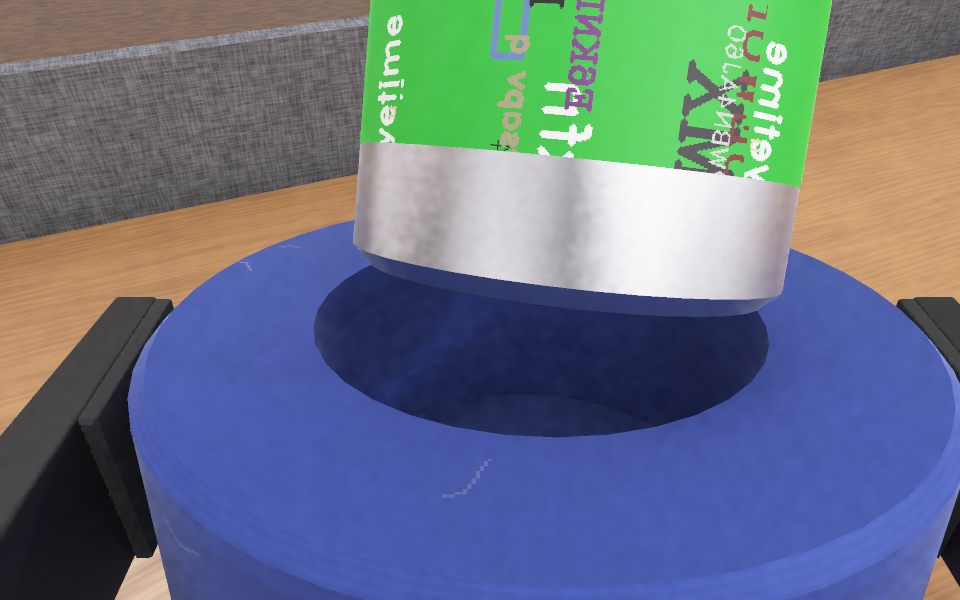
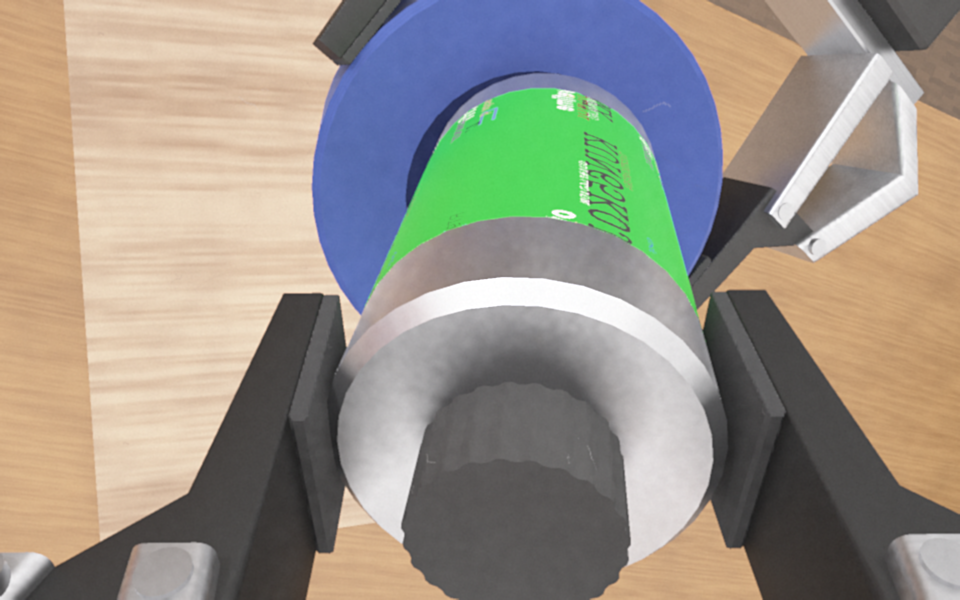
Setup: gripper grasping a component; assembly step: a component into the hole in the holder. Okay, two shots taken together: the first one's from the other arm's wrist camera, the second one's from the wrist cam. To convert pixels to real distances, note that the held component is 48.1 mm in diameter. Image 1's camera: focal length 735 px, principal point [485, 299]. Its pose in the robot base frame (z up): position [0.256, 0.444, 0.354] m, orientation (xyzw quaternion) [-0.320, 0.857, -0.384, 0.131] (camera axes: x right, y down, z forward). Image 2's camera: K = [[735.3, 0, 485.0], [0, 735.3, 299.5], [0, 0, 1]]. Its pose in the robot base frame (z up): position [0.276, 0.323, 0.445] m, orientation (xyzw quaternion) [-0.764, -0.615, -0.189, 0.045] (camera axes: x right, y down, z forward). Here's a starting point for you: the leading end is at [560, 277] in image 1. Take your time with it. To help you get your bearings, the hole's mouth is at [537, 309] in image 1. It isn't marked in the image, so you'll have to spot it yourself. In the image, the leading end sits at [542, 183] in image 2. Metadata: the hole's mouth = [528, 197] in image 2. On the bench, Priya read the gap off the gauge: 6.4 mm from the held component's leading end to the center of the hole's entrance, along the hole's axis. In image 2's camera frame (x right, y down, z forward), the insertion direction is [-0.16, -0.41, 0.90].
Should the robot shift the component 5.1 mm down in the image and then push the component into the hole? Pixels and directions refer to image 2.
No. Swing the component's back end 14.8 degrees right and 7.1 degrees up in the image, pivoting on its leading end. Then make that move, and push it straight in.
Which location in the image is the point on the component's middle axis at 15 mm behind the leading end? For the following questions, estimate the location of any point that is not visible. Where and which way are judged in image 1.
[576, 147]
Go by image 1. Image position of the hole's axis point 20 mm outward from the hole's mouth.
[542, 152]
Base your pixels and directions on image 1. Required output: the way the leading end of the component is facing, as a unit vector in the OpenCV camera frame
[-0.10, 0.98, 0.16]
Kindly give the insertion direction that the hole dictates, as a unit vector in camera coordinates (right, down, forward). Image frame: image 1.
[0.00, 0.91, 0.41]
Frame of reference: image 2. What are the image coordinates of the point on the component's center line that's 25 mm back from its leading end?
[538, 235]
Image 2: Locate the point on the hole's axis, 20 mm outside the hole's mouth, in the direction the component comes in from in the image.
[549, 226]
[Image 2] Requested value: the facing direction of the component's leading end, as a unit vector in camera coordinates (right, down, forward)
[0.10, -0.52, 0.85]
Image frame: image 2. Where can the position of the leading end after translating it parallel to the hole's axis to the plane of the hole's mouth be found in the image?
[535, 175]
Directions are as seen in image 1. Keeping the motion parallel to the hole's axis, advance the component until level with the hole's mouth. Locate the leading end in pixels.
[558, 326]
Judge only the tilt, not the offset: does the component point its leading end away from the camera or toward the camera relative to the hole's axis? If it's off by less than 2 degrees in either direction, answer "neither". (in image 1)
toward
